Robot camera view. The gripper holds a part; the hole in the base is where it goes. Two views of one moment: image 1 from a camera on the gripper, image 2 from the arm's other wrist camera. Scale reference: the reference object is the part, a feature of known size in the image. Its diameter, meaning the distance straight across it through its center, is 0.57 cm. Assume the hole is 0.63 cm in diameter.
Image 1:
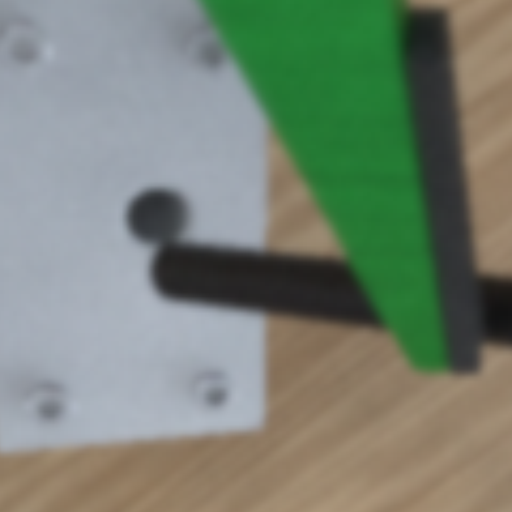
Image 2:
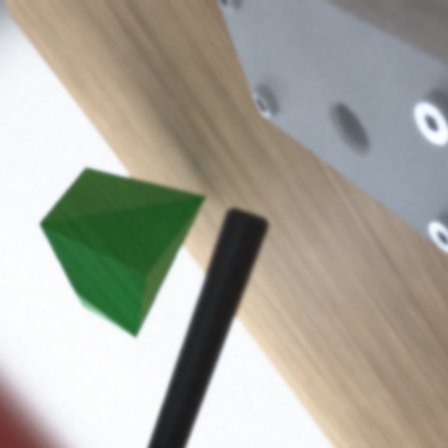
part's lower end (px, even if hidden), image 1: (169, 270)
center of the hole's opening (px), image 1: (158, 219)
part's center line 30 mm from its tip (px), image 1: (419, 301)
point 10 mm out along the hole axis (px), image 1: (175, 258)
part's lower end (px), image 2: (249, 212)
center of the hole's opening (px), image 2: (349, 129)
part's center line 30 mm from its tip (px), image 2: (173, 428)
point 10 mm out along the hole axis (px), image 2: (282, 186)
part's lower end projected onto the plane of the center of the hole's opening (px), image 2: (353, 124)
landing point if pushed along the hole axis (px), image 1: (143, 208)
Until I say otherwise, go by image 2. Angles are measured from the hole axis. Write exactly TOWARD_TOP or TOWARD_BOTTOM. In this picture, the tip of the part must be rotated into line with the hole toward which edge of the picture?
TOWARD_BOTTOM
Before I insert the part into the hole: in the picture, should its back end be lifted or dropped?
Lifted
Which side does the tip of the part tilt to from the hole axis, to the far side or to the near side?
near side
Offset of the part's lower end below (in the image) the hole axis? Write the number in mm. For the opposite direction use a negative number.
0
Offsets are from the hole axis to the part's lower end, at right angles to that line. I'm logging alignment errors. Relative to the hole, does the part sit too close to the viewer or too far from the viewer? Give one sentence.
It sits too close to the viewer.
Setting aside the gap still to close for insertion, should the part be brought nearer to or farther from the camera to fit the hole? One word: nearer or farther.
farther
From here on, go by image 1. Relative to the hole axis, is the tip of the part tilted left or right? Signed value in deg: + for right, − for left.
-35
